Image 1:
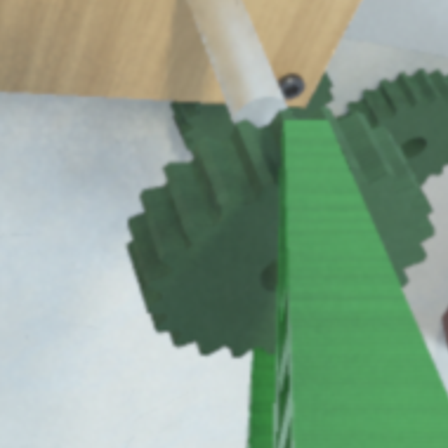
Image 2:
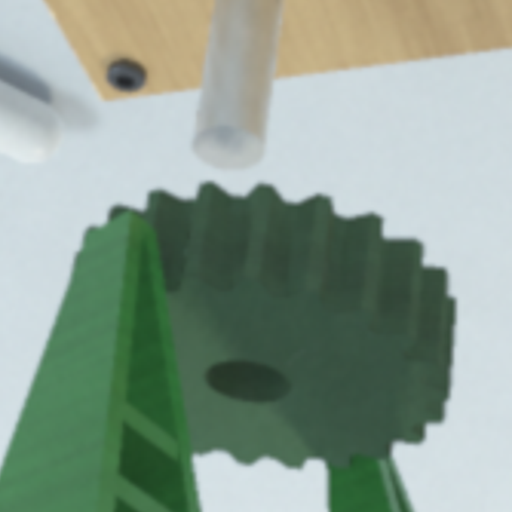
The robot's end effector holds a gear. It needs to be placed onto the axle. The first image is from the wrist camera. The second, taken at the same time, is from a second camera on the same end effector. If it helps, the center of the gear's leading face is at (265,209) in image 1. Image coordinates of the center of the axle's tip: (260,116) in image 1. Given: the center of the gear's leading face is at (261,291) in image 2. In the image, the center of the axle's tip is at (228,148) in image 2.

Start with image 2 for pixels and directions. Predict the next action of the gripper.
Shift the gear 4 mm left and 1 mm away from the camera. Then push it straight on.
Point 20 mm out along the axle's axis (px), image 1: (313,246)
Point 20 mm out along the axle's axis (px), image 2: (200,338)
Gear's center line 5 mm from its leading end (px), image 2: (253,342)
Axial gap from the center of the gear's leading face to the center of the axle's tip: 15 mm
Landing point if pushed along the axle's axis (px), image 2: (278,147)
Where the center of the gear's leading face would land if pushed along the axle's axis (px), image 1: (228,110)
